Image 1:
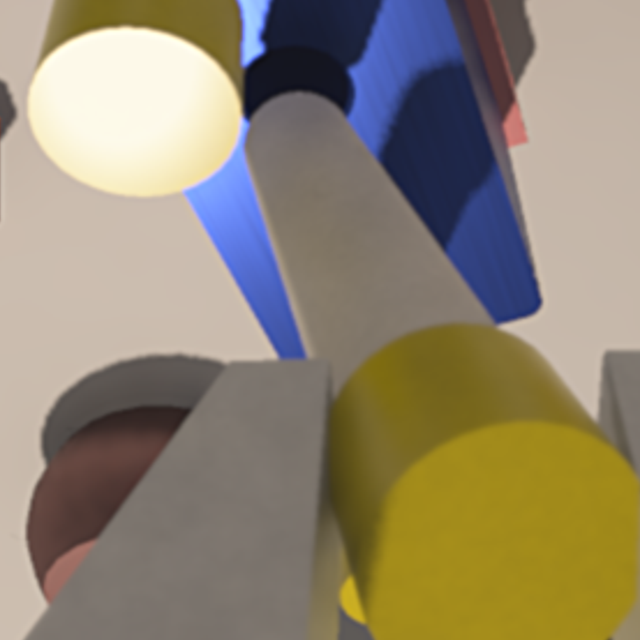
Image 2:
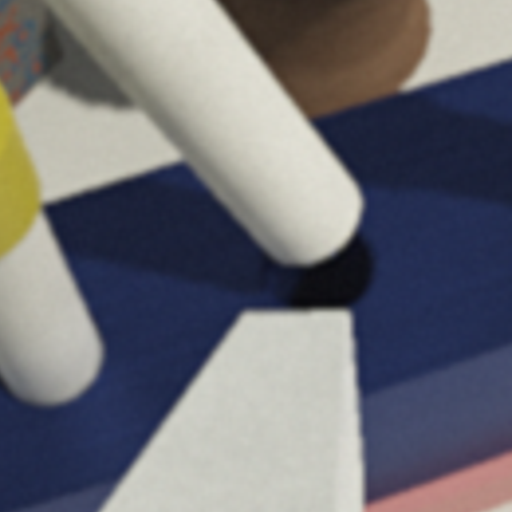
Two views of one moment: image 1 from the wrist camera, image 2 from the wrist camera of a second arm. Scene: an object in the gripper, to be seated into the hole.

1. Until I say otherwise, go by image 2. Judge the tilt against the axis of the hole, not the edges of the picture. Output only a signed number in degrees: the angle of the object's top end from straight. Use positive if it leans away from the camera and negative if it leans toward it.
10
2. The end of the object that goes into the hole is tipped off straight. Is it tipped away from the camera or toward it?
toward
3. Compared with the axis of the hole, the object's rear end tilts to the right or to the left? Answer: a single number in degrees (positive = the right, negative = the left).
-23
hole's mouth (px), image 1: [295, 94]
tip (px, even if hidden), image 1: [297, 145]
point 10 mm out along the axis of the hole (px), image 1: [296, 142]
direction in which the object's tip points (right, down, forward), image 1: [-0.21, -0.29, 0.93]
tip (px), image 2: [314, 222]
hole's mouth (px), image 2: [318, 263]
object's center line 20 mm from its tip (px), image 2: [235, 127]
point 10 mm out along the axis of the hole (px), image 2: [314, 225]
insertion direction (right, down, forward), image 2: [-0.03, 0.54, 0.84]
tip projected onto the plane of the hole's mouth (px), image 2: [318, 262]
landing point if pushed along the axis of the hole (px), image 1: [296, 94]
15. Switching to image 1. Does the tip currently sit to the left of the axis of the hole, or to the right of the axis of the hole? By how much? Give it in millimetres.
0 mm
